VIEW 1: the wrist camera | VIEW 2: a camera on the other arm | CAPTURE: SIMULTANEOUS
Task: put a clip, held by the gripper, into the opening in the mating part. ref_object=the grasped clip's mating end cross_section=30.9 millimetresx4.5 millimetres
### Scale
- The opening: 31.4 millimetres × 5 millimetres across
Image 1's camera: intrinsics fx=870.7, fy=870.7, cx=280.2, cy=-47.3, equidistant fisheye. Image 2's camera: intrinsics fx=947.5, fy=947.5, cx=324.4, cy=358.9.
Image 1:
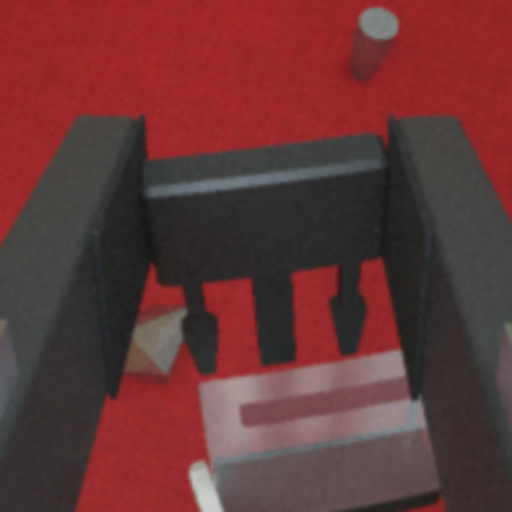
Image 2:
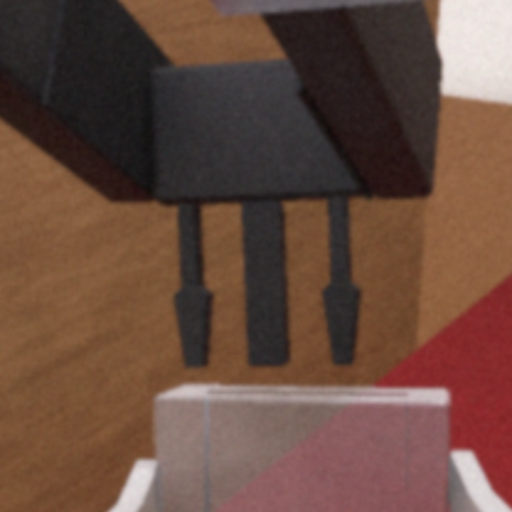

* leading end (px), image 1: (277, 355)
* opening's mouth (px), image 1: (330, 402)
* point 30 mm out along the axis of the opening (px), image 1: (336, 294)
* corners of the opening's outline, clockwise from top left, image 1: (237, 404), (413, 374), (422, 396), (242, 428)
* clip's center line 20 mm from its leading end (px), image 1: (272, 287)
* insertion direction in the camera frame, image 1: [0.01, 0.88, 0.47]
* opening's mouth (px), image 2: (306, 393)
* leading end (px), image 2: (269, 365)
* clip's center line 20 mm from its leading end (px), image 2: (264, 242)
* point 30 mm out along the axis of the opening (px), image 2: (306, 196)
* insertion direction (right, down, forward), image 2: [0.00, 1.00, 0.08]
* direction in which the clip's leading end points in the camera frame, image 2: [0.03, 0.99, 0.10]
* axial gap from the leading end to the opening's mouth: 3.4 mm
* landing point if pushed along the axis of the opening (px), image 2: (269, 385)
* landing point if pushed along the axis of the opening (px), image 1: (277, 366)
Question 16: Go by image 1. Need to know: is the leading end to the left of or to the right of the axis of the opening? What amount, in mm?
9.3 mm left
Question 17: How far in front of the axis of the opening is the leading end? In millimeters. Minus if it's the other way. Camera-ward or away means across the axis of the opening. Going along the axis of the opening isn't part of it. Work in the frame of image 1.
-7.6
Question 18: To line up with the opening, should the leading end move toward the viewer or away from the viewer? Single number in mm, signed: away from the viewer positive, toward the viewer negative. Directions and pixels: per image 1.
-7.6
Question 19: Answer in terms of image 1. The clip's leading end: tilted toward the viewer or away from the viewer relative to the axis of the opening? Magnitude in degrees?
2 degrees away
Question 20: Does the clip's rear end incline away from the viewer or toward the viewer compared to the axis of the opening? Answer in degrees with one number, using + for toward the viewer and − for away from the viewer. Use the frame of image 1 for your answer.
2
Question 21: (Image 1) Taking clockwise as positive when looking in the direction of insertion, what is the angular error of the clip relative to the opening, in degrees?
2°
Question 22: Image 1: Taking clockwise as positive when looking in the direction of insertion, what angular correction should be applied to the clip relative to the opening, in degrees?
-2°
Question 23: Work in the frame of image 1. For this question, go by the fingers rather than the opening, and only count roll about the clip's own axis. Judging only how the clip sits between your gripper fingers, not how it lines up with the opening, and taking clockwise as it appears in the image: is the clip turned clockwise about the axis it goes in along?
No
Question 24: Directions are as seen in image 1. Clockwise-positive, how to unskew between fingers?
+8°
